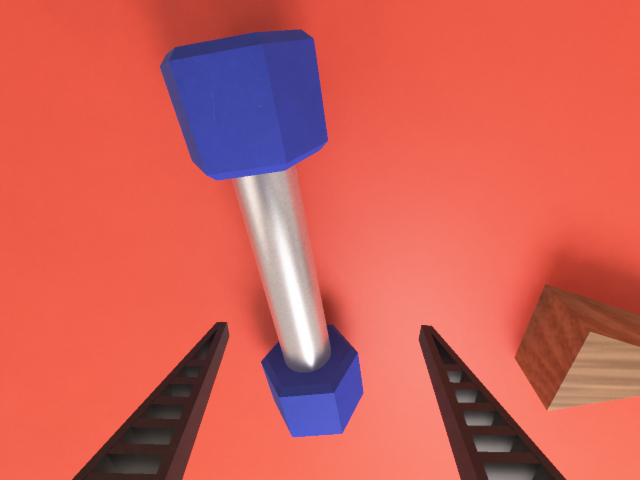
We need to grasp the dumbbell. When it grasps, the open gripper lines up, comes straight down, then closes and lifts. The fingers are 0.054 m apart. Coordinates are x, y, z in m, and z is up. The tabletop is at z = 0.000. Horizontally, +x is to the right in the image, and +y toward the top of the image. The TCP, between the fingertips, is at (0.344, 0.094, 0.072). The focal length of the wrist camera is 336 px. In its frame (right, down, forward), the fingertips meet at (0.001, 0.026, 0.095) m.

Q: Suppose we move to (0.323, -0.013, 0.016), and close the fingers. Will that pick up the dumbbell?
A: No
